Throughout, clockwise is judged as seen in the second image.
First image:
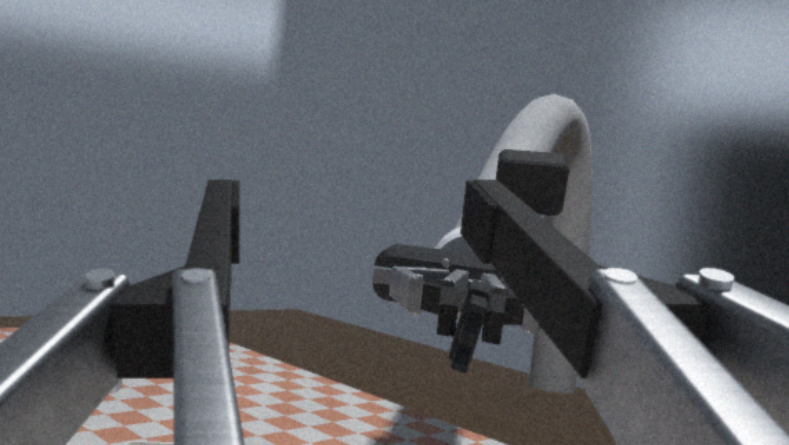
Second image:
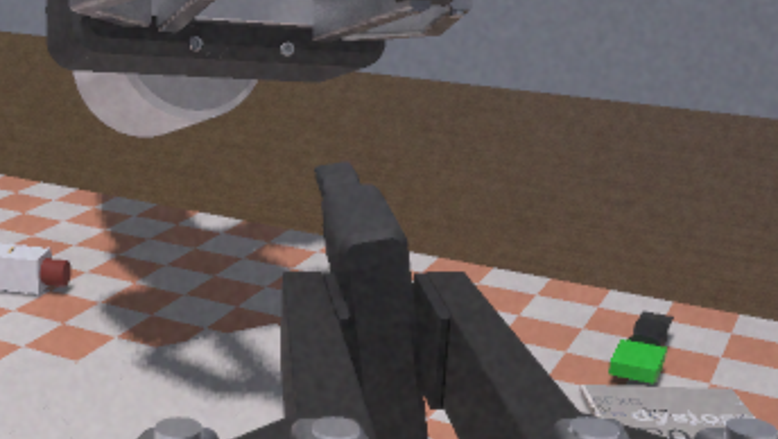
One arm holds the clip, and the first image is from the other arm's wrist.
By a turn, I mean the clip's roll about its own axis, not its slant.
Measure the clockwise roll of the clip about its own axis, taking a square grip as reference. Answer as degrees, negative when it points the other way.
-10
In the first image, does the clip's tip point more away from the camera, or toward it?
toward
